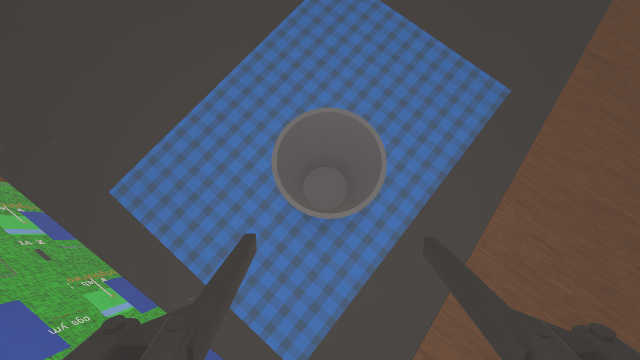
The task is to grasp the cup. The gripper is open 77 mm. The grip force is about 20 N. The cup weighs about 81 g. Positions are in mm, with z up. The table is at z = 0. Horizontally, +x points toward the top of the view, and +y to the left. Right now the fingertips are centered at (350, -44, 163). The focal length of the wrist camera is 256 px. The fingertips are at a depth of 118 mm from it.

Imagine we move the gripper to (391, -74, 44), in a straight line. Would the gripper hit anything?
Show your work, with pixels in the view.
Path of the gripper's tip: (339, 244) to (361, 193)
Height above the table: 163 mm to 44 mm
After 55 mm, a finger hits the cup at (294, 206).
Answer: Yes.

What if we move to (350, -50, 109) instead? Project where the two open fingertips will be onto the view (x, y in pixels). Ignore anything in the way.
(284, 239) and (400, 241)

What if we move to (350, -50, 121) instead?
(282, 240) and (406, 242)

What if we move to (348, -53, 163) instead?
(277, 247) and (445, 250)

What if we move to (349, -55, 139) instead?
(287, 243) and (426, 245)
